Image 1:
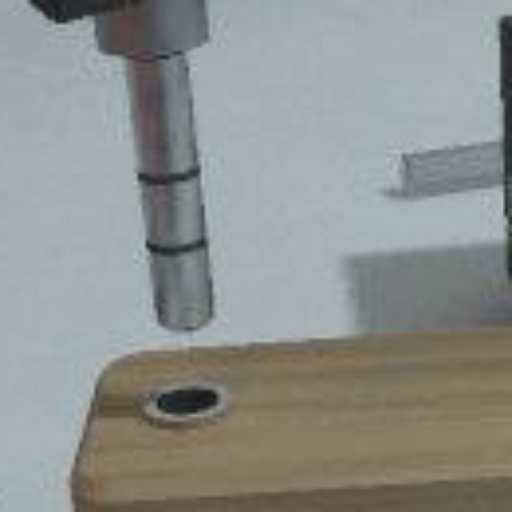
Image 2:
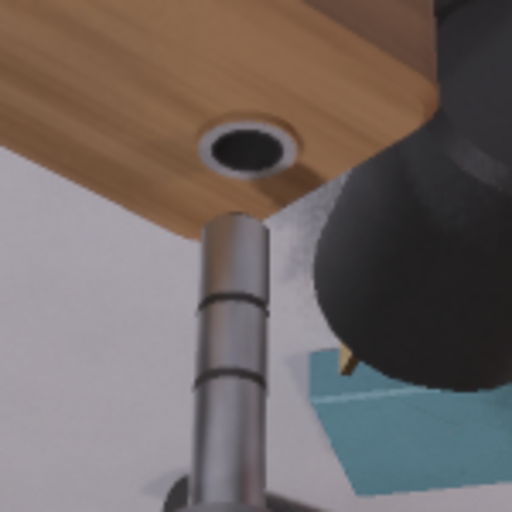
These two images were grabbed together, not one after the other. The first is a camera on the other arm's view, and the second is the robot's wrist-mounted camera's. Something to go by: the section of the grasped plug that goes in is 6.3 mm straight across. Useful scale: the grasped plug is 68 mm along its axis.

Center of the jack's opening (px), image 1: (187, 401)
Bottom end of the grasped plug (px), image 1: (186, 324)
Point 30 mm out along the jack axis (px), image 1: (155, 129)
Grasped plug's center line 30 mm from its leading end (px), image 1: (153, 42)
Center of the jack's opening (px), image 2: (247, 150)
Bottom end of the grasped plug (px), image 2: (235, 225)
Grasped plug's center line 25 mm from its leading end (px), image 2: (227, 475)
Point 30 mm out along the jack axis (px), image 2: (239, 437)
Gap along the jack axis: 8.6 mm
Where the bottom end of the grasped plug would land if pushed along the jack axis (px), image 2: (238, 149)
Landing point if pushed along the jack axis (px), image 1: (195, 399)

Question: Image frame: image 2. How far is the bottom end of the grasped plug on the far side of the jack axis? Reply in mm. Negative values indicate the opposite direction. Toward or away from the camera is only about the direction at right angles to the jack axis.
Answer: -0.2
